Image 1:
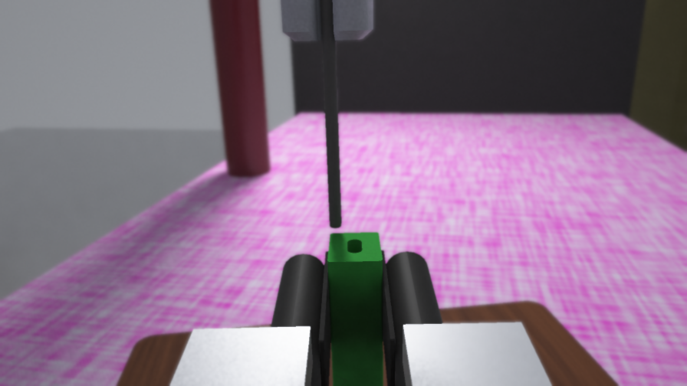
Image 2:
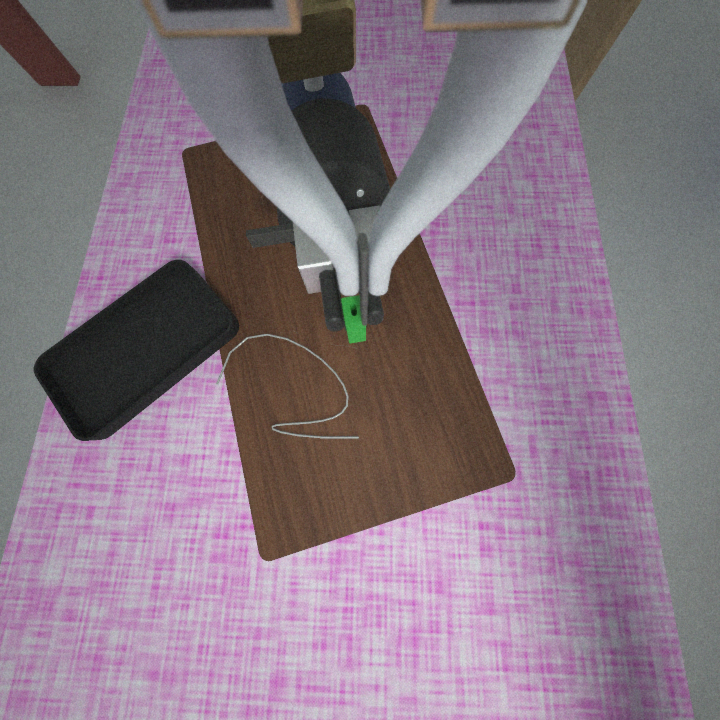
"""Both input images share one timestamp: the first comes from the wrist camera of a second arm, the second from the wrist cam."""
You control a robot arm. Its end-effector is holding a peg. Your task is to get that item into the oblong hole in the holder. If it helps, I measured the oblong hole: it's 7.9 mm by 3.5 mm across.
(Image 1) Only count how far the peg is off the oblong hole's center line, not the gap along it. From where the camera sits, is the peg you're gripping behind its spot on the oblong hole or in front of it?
Behind

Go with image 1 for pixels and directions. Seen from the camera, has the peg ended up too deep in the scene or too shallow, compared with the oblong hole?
Too deep

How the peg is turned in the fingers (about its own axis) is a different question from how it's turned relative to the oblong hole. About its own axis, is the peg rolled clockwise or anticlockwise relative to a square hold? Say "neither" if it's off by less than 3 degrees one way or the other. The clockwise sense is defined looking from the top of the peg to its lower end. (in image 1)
anticlockwise
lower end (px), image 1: (335, 223)
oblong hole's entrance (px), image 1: (354, 246)
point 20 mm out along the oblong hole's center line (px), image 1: (352, 165)
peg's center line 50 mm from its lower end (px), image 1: (327, 13)
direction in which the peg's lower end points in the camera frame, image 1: [0.03, 0.95, 0.32]
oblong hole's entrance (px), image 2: (353, 309)
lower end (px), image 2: (363, 319)
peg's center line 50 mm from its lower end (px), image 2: (363, 273)
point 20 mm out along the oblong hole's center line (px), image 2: (352, 294)
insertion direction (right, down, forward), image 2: [0.02, 0.22, 0.98]
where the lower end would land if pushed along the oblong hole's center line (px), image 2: (363, 321)
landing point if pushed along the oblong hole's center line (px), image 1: (336, 233)
